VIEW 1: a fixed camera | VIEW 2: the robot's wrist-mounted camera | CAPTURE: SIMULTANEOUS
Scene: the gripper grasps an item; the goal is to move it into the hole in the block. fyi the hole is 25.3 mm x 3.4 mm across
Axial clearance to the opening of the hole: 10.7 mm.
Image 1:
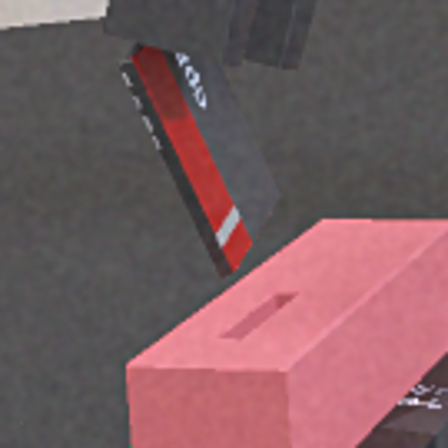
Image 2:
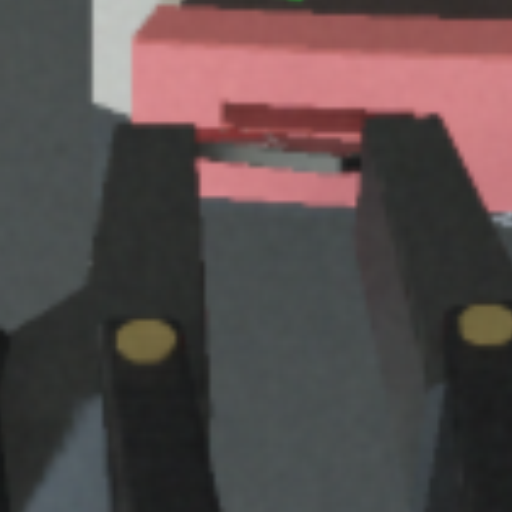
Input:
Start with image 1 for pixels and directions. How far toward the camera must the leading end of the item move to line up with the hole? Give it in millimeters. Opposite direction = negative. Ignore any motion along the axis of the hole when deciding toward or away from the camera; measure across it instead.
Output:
1
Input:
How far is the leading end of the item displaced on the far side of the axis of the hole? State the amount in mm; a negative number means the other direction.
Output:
1
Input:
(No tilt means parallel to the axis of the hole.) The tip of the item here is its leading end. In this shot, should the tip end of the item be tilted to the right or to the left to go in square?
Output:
It should be tilted to the left.
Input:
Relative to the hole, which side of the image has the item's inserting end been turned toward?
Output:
Right
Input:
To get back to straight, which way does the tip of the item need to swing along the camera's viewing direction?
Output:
Toward the camera
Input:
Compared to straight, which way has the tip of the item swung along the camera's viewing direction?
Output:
Away from the camera
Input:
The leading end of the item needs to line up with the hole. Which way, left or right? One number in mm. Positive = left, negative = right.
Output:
0
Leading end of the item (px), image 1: (252,236)
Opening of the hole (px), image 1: (259,314)
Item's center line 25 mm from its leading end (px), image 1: (175,73)
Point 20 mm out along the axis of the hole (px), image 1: (249,169)
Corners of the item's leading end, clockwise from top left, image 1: (268,201), (281,196), (234,274), (220,278)
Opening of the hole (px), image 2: (317,120)
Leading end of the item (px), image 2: (314,145)
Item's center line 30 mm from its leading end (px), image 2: (233,152)
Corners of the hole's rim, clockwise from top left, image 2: (222,102), (415,112), (413,137), (221,126)
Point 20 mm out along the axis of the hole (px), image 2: (304,174)
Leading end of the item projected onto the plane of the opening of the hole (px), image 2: (321,117)
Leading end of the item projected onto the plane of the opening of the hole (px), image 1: (257,313)
